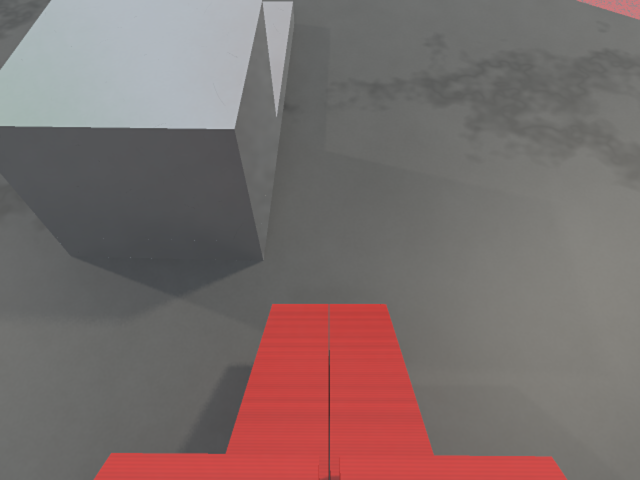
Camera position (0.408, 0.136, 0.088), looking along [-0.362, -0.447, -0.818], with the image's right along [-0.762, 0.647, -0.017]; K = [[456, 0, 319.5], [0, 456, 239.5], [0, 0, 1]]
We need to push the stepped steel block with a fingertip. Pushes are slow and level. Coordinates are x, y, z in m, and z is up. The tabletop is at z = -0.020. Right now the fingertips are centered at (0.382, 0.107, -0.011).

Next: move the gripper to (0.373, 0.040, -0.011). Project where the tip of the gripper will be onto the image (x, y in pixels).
(207, 169)

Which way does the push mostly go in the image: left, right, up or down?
up

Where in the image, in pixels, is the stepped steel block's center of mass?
(177, 113)

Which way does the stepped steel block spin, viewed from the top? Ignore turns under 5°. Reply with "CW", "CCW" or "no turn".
no turn

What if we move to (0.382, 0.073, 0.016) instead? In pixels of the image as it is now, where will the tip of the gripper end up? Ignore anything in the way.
(226, 189)
